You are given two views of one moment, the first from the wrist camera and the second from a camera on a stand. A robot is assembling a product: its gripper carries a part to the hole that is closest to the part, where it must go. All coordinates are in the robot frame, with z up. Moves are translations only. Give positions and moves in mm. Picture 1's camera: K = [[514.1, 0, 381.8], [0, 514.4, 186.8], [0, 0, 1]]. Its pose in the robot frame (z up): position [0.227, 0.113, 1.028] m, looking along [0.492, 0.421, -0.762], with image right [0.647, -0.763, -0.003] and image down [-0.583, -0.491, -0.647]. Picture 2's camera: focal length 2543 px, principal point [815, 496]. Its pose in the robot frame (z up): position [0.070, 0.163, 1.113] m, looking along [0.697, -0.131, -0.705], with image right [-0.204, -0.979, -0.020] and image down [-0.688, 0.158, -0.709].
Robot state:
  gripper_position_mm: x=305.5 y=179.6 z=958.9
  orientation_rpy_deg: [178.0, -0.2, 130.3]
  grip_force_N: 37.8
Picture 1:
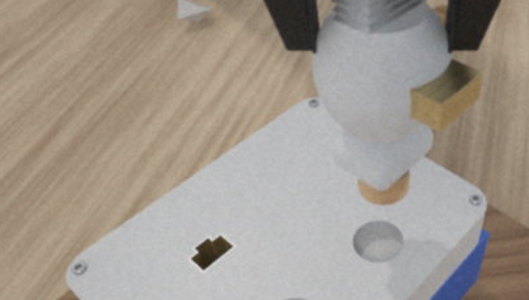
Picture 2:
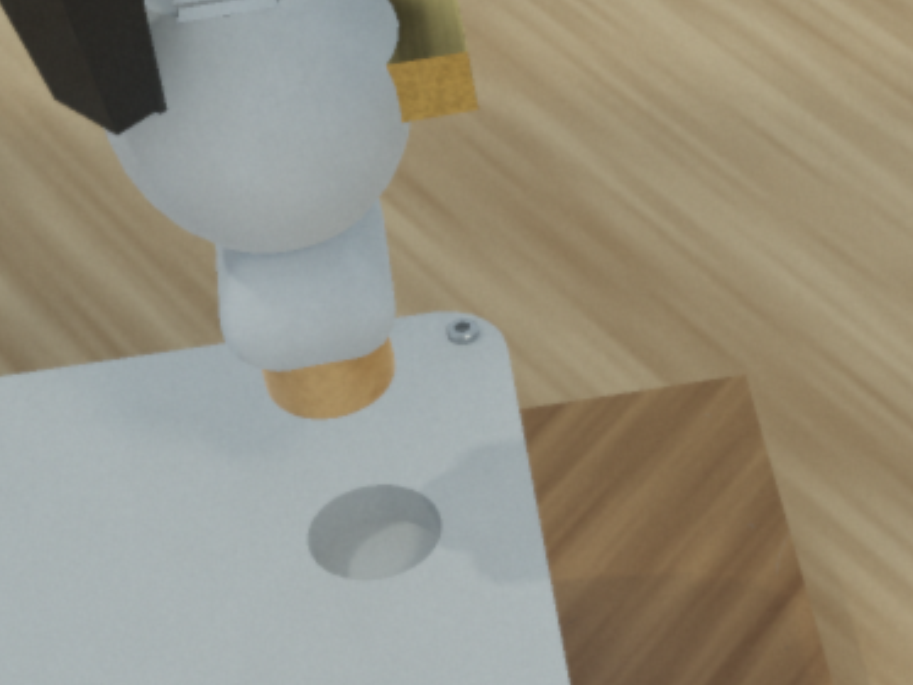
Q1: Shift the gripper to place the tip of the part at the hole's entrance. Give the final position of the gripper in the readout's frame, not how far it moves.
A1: x=301.0 y=178.1 z=936.9
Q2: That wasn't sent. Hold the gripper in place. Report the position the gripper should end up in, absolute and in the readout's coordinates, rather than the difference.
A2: x=305.5 y=179.6 z=958.9
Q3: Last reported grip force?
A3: 37.8 N
